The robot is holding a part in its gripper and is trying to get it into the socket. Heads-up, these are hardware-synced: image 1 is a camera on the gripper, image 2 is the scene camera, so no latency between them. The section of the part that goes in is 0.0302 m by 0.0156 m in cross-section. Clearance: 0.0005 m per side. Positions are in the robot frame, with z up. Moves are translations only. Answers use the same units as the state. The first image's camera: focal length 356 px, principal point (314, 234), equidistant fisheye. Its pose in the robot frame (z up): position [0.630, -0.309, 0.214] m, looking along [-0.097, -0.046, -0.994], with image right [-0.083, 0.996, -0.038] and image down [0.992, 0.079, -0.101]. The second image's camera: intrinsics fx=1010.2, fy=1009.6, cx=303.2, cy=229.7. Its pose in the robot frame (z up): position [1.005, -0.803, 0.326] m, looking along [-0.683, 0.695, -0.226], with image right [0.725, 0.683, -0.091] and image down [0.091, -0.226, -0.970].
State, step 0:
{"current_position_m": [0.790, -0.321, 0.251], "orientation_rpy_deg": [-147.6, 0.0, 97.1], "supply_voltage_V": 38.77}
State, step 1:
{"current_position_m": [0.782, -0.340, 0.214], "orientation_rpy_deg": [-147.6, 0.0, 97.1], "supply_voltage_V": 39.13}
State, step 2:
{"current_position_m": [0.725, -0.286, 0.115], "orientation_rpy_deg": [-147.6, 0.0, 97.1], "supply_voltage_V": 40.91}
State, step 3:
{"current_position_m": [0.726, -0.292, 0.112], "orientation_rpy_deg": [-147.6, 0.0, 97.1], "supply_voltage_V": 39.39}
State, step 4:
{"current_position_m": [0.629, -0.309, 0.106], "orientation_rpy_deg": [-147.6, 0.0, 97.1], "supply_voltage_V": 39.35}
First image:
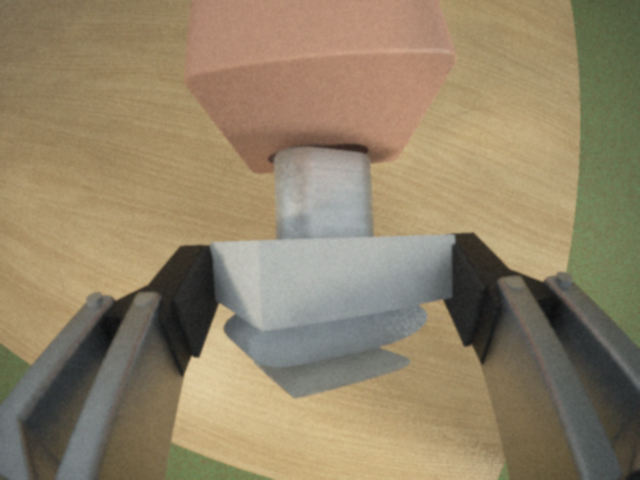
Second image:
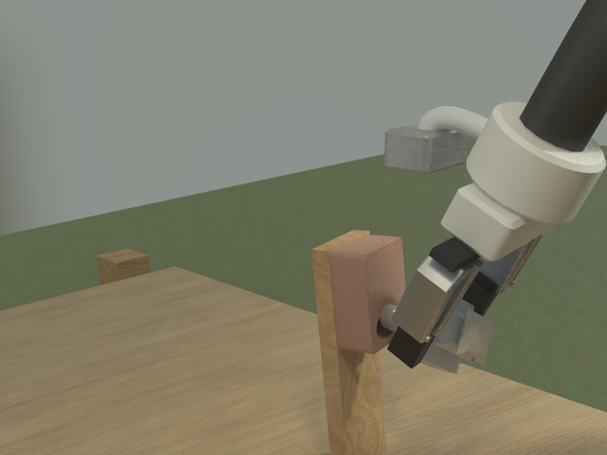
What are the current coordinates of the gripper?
[0.629, -0.309, 0.106]
